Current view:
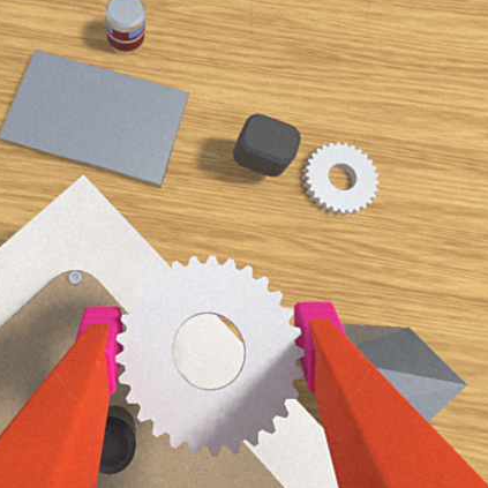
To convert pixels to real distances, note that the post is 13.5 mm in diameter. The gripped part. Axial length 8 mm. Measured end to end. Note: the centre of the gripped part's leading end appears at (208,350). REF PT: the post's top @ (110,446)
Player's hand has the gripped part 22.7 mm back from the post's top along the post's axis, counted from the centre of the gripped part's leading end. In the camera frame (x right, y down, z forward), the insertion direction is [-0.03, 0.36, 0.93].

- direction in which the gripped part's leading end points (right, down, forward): [0.09, 0.35, 0.93]
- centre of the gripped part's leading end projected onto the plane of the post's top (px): (198,351)
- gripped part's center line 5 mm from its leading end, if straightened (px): (211,350)
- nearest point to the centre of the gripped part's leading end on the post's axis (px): (106,460)
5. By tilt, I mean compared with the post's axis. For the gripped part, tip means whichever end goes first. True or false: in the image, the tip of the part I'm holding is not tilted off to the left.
True
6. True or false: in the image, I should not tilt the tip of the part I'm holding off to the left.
False
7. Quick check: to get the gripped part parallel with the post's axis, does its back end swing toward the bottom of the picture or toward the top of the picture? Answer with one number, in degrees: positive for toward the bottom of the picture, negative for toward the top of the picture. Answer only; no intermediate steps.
-1
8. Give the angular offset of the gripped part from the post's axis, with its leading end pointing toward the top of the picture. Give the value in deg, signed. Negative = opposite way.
1
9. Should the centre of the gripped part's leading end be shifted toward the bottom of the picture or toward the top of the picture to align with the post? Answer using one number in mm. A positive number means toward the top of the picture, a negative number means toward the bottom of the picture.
-23.0
